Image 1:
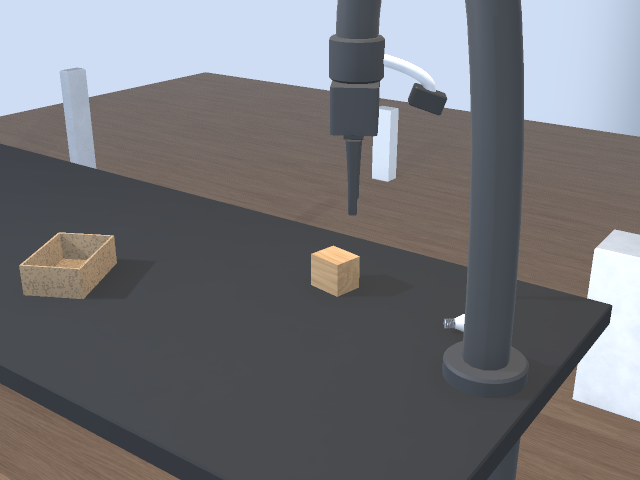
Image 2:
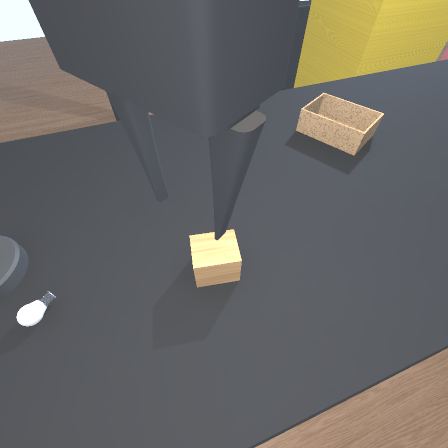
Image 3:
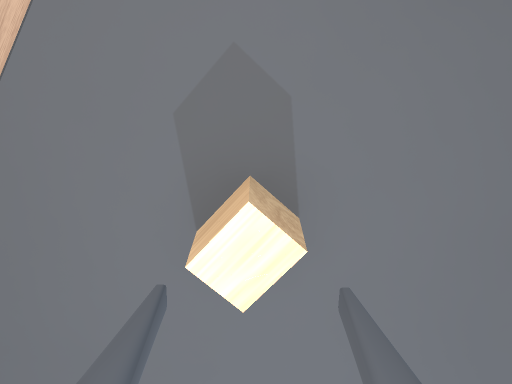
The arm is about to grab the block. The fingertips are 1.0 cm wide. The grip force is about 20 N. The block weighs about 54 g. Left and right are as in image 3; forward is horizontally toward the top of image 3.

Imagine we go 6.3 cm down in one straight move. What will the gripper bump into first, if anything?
Nothing
